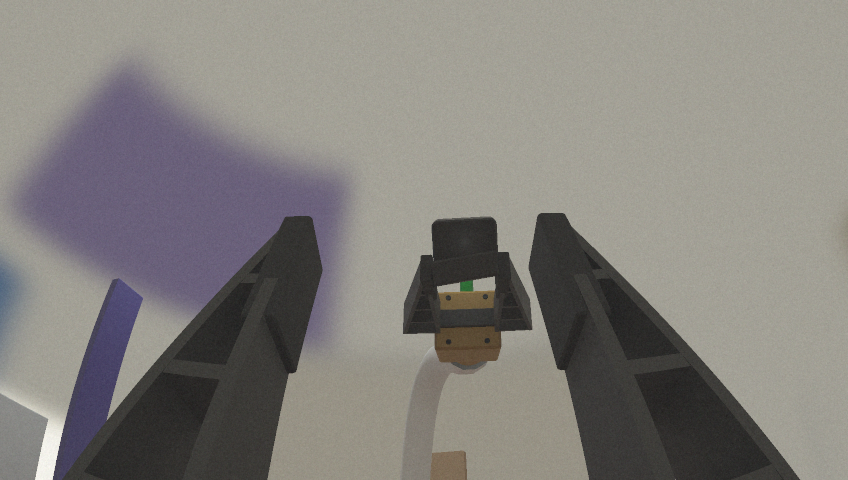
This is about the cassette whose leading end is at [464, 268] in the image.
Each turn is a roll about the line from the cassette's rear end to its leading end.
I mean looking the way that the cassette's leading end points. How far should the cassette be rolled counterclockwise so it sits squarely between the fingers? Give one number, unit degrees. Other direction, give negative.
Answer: 8.0

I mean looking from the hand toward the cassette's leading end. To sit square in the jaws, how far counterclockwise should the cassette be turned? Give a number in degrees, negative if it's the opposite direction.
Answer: 8.0

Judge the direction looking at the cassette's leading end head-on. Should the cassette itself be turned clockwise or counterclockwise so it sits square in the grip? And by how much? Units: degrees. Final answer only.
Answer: 8.0 degrees clockwise

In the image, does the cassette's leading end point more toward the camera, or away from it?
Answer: toward

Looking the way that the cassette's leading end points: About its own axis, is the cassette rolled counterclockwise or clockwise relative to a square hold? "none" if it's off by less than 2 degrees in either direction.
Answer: clockwise
